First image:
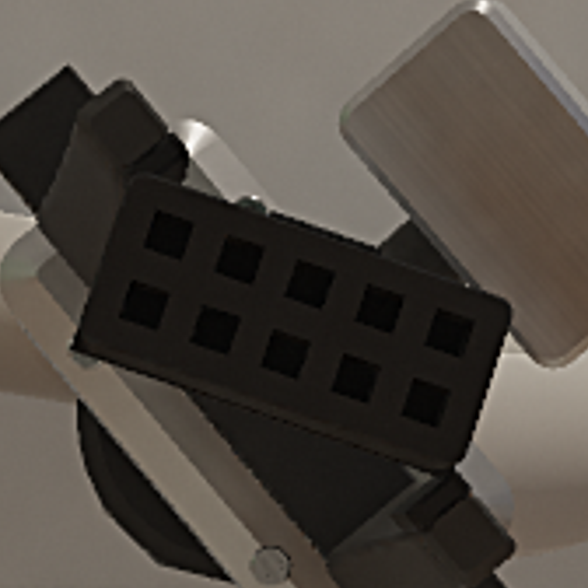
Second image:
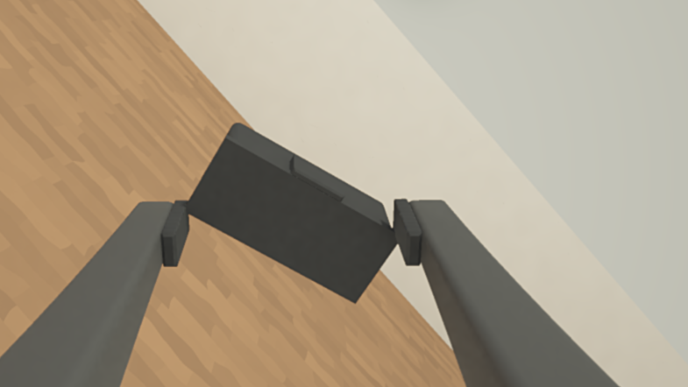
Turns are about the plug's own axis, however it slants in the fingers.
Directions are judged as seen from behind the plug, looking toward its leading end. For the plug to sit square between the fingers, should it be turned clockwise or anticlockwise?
anticlockwise

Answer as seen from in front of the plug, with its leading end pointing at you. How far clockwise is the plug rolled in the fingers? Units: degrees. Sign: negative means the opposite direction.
-31

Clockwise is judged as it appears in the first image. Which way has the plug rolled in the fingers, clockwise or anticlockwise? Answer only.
anticlockwise

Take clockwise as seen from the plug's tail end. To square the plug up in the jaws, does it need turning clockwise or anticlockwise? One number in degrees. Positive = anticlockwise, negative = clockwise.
31
